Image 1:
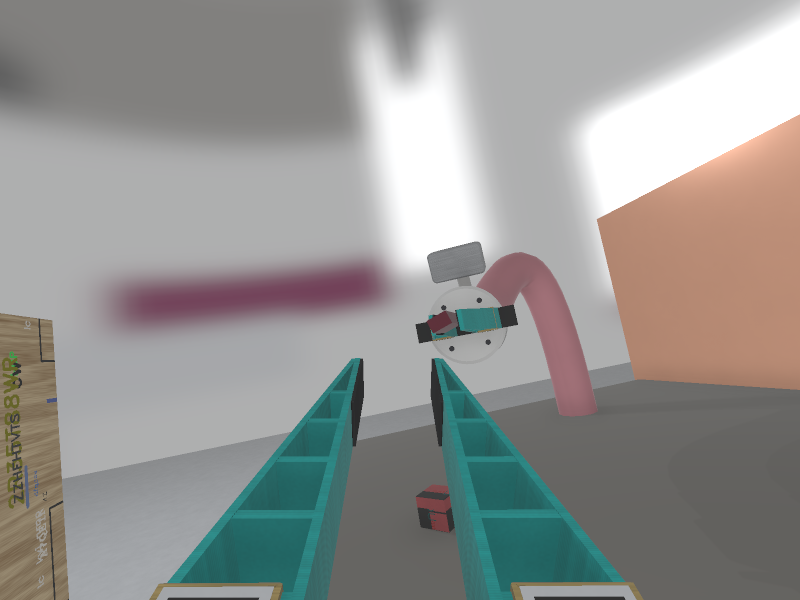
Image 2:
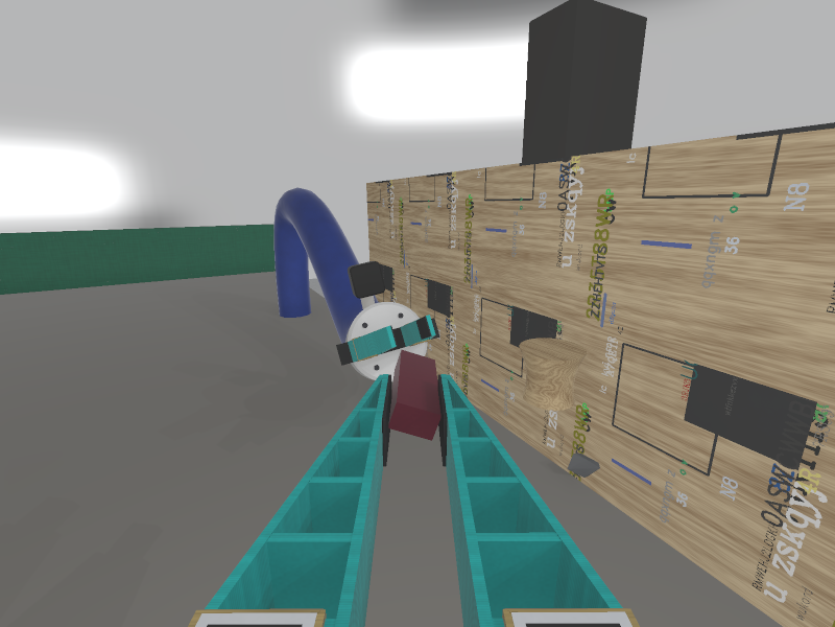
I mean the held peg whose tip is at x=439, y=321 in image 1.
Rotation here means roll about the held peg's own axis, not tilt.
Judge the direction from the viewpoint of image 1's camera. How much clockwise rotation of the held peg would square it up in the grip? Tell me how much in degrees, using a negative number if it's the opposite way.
18
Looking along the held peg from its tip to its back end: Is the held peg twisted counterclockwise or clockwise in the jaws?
Counterclockwise
